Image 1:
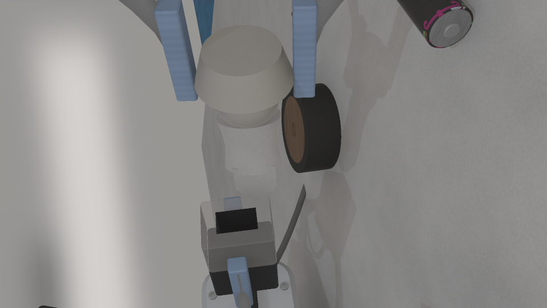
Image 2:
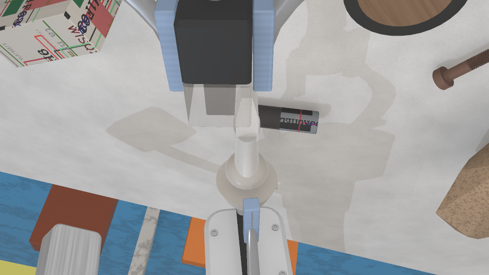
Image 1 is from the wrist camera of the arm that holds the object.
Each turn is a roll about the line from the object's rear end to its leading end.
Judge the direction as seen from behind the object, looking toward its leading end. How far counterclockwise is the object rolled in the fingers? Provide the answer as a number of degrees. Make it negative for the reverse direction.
4.1
